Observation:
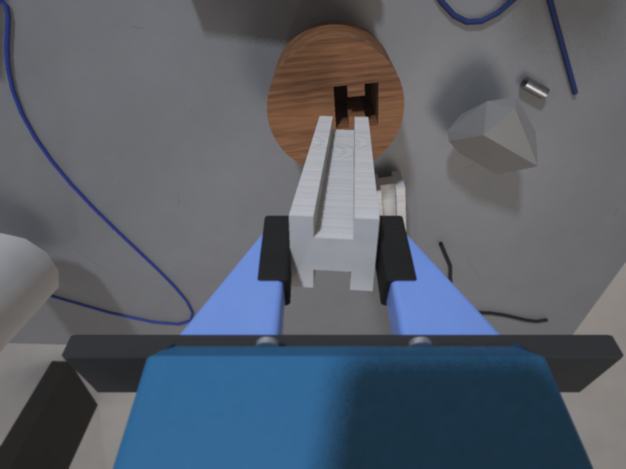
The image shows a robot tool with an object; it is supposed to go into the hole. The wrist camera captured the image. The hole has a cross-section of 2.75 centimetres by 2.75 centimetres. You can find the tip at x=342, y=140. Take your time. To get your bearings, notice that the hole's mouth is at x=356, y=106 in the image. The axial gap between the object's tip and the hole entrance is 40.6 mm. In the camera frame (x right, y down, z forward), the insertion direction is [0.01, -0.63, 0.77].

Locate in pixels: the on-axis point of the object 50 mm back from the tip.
x=339, y=174

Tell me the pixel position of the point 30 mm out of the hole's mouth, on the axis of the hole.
x=360, y=126

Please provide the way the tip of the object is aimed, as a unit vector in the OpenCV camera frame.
[0.09, -0.51, 0.85]

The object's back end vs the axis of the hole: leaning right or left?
Left

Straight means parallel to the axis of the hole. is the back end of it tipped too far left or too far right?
left

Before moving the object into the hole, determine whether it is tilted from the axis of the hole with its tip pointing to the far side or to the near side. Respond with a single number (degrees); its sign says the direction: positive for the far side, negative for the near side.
9

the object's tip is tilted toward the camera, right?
no

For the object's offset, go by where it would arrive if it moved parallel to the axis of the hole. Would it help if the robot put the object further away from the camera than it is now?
No

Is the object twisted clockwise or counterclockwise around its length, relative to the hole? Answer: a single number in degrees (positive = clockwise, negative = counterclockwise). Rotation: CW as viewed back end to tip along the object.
5

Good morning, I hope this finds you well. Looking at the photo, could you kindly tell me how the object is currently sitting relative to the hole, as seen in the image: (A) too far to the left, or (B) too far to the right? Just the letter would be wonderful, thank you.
A
